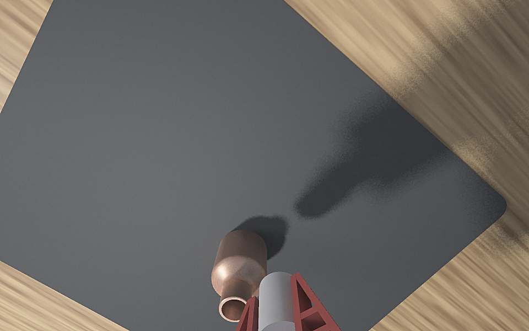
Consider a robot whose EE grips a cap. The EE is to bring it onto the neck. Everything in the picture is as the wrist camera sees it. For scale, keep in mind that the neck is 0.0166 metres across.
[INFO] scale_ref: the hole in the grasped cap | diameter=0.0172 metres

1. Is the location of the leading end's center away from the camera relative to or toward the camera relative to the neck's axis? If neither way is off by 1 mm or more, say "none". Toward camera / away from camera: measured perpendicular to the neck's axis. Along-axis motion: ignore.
toward
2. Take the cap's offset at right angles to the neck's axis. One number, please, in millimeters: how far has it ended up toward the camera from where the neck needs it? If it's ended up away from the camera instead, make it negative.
+16.2 mm
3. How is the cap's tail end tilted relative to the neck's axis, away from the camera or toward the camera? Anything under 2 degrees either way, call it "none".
none
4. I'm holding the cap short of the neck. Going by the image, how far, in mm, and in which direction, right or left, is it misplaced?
21.8 mm, right
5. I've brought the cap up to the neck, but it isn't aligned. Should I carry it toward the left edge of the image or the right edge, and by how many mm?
The left edge, 21.8 mm
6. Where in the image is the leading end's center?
[279, 288]
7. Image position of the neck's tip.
[234, 310]
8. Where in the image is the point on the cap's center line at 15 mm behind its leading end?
[281, 313]
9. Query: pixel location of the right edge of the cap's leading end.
[299, 288]
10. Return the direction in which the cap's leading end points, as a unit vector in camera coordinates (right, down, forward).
[0.00, -0.30, 0.96]
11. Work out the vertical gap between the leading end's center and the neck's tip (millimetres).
1.5
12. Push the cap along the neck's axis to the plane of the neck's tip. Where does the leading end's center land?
[279, 285]
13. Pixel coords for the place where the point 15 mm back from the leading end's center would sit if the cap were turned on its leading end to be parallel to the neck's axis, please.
[281, 313]
